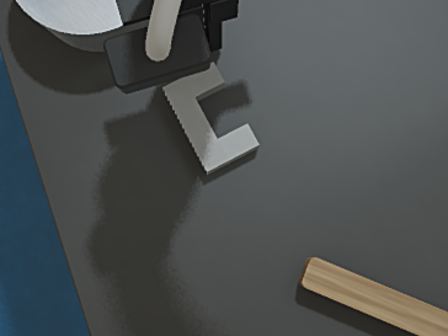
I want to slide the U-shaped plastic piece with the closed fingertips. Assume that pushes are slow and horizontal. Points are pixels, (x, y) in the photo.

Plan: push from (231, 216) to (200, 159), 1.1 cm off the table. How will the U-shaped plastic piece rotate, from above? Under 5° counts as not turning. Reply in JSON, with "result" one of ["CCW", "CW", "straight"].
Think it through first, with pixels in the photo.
In the photo, it goes mostly up.
The center of mass is at (206, 120).
The push's line passes left of the center of mass.
Pushing up, left of the center of mass, turns it clockwise.
Answer: {"result": "CW"}
